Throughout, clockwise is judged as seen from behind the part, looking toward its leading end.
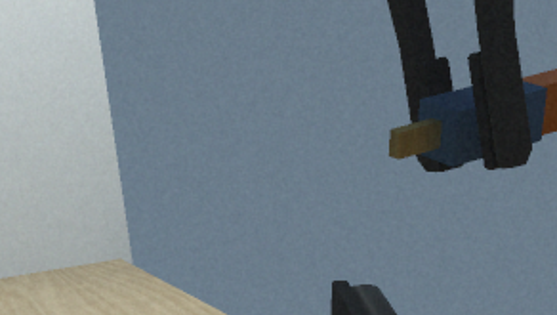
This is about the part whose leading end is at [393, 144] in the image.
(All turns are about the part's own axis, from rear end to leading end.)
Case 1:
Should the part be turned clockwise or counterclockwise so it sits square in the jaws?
clockwise
